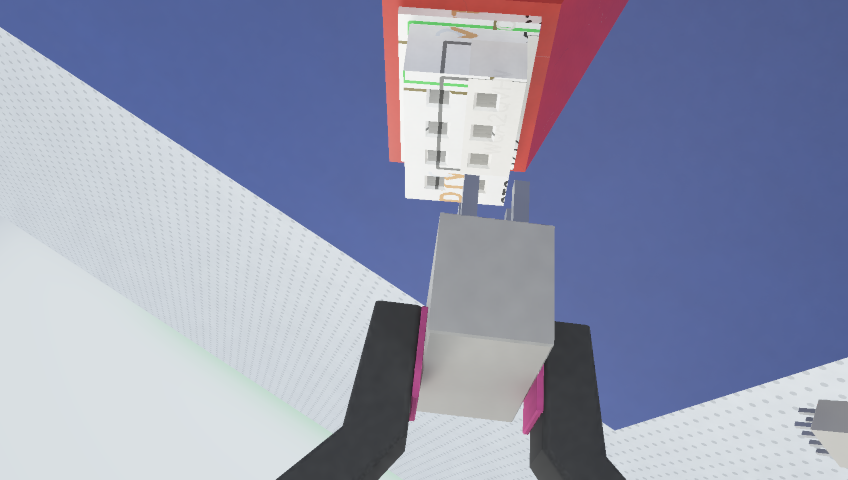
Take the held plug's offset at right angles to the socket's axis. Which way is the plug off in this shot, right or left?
It's off to the right.
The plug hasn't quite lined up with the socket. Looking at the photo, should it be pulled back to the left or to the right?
It should be pulled back to the left.
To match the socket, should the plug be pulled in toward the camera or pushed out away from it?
Pulled in
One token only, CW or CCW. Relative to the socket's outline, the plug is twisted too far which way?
CW
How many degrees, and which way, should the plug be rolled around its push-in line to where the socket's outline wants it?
3° counterclockwise.
